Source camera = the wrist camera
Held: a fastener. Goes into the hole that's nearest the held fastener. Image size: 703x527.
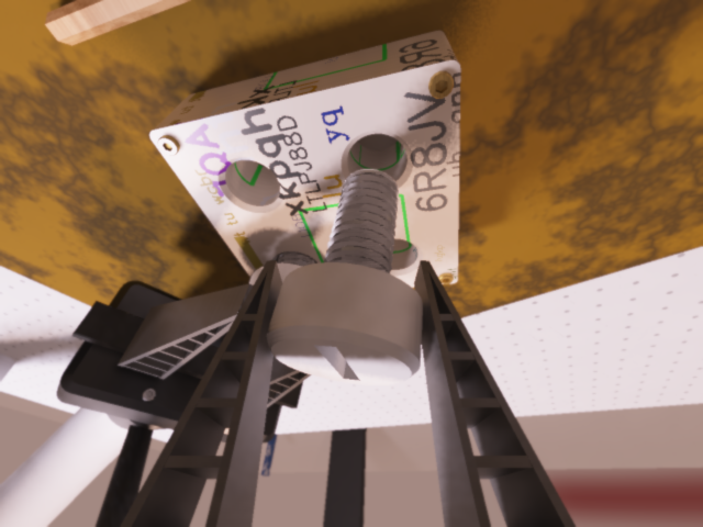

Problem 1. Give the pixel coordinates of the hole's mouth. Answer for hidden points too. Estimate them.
(376, 165)
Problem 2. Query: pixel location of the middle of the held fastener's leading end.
(370, 190)
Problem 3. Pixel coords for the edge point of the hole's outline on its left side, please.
(346, 165)
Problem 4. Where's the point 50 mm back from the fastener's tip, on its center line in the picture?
(347, 325)
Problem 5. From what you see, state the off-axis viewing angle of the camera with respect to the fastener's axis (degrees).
44°
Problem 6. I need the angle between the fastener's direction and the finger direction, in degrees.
11°
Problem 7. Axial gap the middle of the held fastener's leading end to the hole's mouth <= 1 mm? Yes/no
no
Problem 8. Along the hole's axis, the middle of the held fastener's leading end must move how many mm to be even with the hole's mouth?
9 mm
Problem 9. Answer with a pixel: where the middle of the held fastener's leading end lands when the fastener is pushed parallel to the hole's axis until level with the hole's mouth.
(371, 175)
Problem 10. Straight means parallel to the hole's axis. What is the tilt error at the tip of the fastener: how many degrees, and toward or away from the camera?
8° toward the camera
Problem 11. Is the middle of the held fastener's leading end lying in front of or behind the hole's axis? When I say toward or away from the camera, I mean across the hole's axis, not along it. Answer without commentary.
behind
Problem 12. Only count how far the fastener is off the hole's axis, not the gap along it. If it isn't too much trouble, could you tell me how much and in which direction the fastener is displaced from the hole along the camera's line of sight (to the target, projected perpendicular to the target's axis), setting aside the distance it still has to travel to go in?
4 mm away from the camera
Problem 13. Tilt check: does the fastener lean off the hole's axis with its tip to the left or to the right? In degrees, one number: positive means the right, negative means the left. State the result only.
6
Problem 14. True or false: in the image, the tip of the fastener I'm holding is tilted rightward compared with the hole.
True
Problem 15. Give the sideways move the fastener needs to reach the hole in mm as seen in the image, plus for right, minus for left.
+2 mm
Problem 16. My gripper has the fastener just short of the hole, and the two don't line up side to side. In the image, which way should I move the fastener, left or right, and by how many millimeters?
Right, 2 mm
